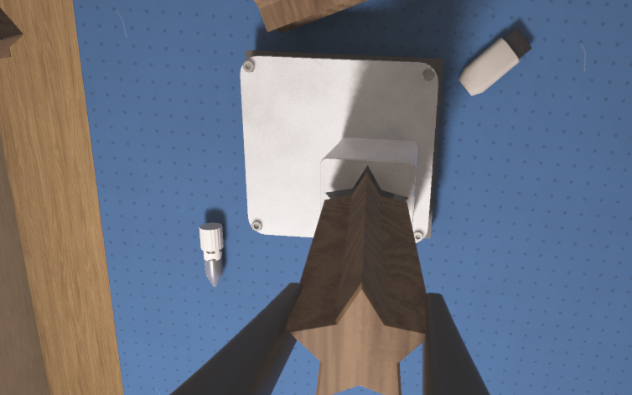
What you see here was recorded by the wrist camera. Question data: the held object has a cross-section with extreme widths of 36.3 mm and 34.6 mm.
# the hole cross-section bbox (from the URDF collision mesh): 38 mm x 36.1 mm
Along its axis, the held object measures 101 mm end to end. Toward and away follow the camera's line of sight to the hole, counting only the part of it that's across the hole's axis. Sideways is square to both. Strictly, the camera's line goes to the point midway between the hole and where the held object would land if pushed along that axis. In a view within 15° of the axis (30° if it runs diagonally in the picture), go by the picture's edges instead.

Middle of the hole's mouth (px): (366, 208)
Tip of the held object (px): (365, 212)
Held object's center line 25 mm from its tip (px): (364, 234)
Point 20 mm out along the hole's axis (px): (360, 223)
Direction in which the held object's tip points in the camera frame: [-0.03, -0.34, 0.94]
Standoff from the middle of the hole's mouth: 2.7 mm
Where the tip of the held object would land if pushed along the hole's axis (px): (366, 211)
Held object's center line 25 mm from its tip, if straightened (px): (358, 232)
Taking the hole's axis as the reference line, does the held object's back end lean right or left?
Right
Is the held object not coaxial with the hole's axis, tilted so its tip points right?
No
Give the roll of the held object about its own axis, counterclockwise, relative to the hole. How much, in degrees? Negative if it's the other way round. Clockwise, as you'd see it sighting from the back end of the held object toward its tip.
0
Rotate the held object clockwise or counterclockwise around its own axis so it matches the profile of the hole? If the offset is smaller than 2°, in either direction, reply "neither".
neither
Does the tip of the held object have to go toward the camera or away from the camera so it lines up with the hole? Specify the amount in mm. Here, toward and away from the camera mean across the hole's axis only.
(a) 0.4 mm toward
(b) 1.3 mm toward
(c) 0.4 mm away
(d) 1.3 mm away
b
